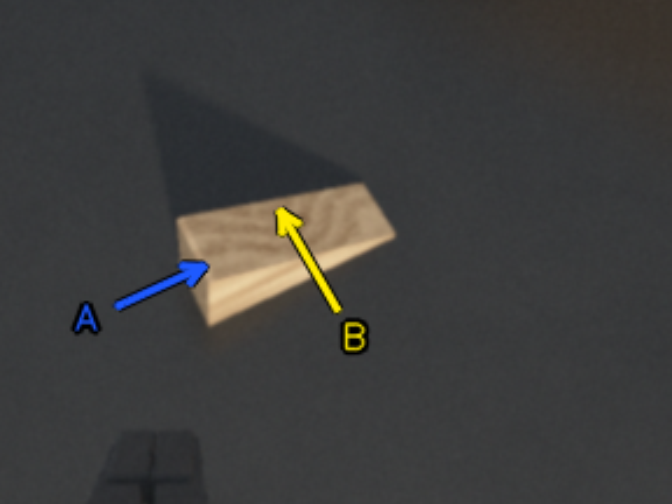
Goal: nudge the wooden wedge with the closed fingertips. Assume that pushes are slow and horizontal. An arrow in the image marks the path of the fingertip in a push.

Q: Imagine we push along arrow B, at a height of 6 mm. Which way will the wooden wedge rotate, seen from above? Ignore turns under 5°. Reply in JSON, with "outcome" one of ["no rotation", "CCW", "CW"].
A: {"outcome": "CCW"}

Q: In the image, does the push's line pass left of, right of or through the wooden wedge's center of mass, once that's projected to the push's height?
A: Right of it

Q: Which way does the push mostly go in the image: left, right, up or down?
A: up

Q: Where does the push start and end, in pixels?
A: From (337, 309) to (281, 212)
